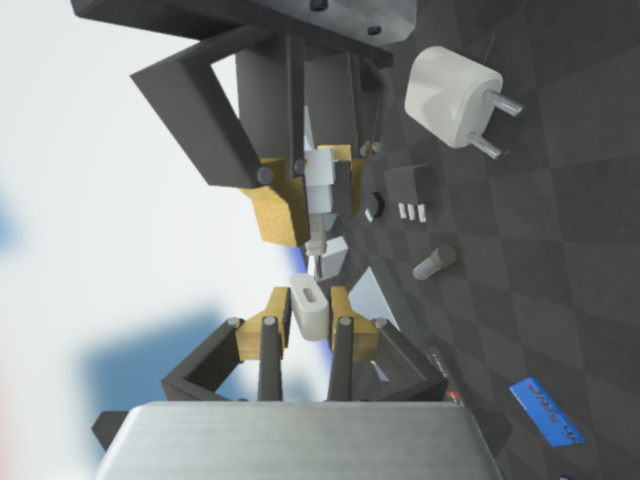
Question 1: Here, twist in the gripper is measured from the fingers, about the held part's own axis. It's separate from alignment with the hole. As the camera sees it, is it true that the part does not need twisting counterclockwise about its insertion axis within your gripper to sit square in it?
Yes

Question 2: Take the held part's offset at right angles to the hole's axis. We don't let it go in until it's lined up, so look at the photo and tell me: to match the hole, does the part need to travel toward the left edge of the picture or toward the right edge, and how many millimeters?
Toward the left edge, 5.1 mm

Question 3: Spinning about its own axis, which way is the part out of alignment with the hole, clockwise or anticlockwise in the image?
It's out clockwise.

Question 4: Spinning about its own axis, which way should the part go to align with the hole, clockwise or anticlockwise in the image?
It should go anticlockwise.

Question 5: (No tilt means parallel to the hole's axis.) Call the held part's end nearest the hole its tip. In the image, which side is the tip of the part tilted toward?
Right

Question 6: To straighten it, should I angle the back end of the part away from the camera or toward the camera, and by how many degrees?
Toward the camera, 5 degrees

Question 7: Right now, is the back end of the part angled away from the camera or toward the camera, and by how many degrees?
Away from the camera, 5 degrees

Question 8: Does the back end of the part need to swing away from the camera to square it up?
No

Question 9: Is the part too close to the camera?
Yes.

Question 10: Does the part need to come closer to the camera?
No.
